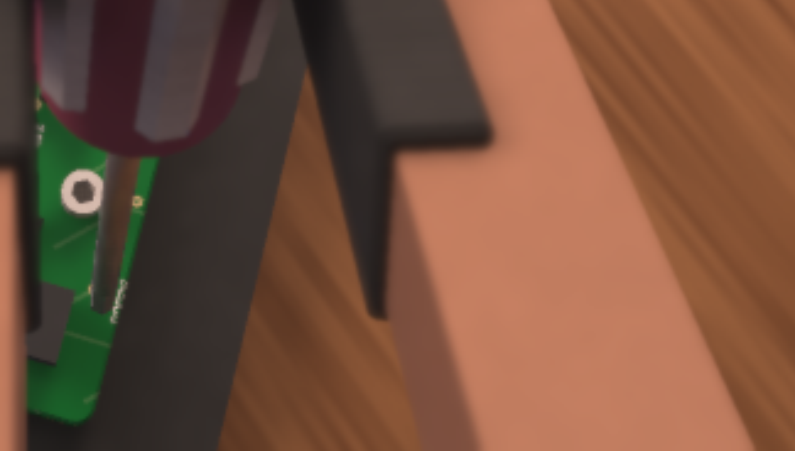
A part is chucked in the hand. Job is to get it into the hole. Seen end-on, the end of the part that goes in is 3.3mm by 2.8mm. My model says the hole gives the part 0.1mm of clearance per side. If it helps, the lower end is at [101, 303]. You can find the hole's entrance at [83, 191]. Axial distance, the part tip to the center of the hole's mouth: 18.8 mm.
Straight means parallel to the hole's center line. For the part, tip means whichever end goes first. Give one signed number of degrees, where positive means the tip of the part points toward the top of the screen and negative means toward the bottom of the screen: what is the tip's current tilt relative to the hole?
-8
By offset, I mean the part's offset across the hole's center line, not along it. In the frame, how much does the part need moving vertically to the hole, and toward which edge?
16.9 mm, toward the top edge
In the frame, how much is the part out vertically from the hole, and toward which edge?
16.9 mm, toward the bottom edge
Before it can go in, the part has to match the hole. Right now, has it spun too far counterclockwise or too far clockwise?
counterclockwise
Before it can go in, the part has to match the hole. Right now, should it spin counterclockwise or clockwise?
clockwise
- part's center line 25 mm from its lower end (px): [109, 250]
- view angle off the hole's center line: 9°
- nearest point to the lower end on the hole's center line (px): [89, 168]
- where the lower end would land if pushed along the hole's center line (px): [94, 316]
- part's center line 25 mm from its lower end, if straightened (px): [112, 281]
